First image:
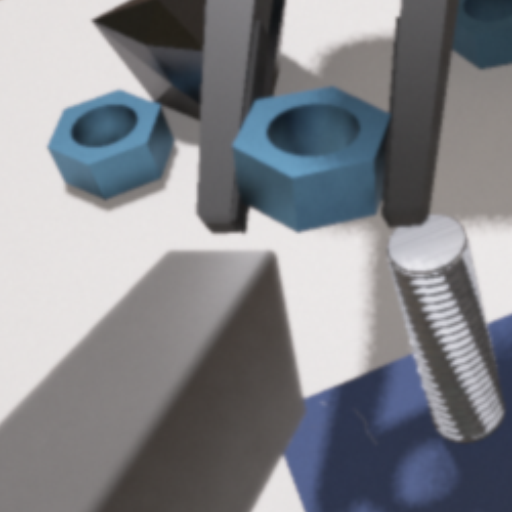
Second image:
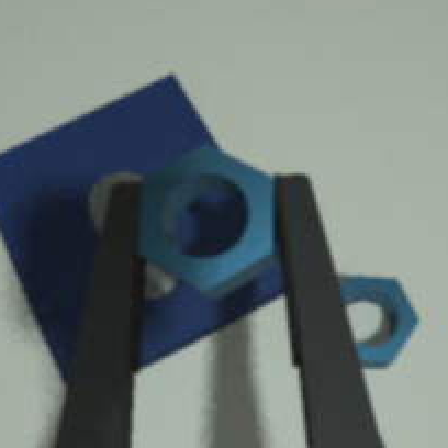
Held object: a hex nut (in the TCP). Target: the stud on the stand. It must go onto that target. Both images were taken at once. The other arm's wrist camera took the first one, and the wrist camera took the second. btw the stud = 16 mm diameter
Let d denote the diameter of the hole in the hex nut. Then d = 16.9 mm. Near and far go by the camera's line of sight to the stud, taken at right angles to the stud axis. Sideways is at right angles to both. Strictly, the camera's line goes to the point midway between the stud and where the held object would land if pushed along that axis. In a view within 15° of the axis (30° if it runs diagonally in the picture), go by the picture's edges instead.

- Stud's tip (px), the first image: (426, 241)
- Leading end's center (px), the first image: (318, 185)
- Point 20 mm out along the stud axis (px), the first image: (408, 168)
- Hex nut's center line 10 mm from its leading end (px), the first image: (314, 144)
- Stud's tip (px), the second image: (121, 201)
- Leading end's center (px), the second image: (216, 230)
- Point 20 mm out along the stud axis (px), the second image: (106, 163)
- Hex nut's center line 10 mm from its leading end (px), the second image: (208, 219)
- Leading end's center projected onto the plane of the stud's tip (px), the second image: (217, 240)
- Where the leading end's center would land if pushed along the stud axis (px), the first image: (325, 207)
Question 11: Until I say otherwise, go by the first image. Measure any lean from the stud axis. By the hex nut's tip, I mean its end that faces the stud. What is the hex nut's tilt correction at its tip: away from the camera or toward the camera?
The tip needs 4° away from the camera.
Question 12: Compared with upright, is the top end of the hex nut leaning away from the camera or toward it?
away
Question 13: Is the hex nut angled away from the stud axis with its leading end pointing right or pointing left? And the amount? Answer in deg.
9° left
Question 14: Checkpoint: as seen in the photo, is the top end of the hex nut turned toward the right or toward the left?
right
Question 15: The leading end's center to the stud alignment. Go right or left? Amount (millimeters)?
17 mm right
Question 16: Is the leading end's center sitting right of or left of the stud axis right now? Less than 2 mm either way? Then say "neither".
Left
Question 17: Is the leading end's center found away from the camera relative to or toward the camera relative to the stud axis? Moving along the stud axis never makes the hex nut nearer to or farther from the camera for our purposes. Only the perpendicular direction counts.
Away
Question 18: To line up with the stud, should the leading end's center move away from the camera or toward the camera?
Toward
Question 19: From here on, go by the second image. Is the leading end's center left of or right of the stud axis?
Right
